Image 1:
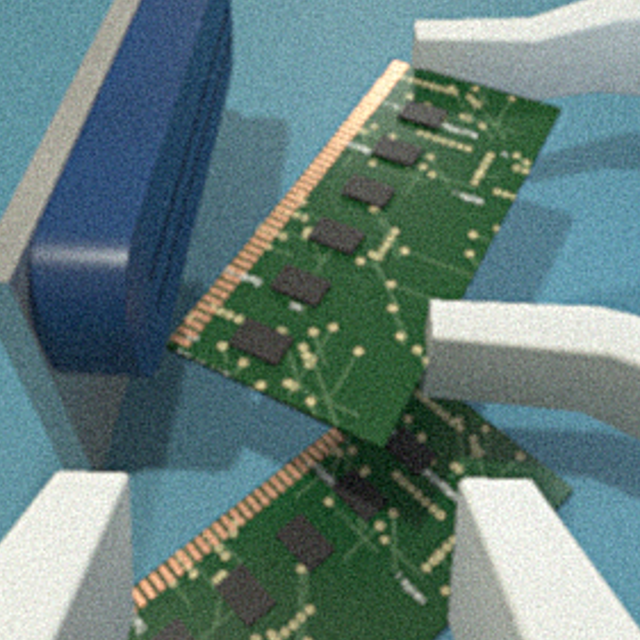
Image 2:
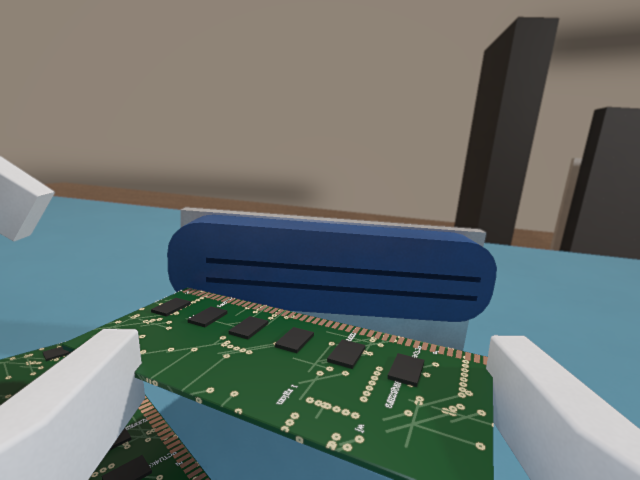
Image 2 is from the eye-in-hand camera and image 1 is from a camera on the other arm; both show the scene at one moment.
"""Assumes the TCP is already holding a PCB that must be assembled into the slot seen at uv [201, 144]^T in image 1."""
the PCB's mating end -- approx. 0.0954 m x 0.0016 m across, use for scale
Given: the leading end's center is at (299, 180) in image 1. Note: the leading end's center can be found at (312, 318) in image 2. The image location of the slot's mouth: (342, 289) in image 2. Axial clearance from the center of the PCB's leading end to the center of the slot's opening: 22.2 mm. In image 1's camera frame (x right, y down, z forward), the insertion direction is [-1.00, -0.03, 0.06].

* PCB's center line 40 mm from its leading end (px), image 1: (482, 245)
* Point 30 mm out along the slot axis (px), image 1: (338, 148)
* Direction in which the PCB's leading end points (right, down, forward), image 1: [-0.88, -0.36, 0.33]
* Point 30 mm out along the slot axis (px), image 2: (349, 331)
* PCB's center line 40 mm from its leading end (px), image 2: (221, 402)
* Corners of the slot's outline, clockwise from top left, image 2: (212, 277), (471, 295), (470, 300), (211, 282)
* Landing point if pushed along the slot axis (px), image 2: (313, 289)
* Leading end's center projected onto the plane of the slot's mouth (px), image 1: (193, 177)
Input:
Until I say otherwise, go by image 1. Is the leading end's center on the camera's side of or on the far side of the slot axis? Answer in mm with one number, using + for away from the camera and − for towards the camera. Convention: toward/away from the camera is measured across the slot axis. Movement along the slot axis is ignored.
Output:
-7.6
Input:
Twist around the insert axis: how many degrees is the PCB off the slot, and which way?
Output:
3°, counterclockwise
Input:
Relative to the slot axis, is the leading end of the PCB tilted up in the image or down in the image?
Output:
Up
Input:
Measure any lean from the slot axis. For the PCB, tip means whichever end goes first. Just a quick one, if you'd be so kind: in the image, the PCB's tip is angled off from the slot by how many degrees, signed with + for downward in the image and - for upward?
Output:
-16°
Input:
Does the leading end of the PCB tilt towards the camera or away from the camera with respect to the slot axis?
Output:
Away
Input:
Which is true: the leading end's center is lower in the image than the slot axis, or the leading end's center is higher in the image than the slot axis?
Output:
Lower
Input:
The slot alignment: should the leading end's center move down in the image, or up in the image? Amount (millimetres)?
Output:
Up, 6.9 mm
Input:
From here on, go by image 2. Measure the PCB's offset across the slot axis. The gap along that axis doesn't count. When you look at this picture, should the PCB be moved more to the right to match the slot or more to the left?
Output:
right
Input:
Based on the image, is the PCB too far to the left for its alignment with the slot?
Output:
Yes
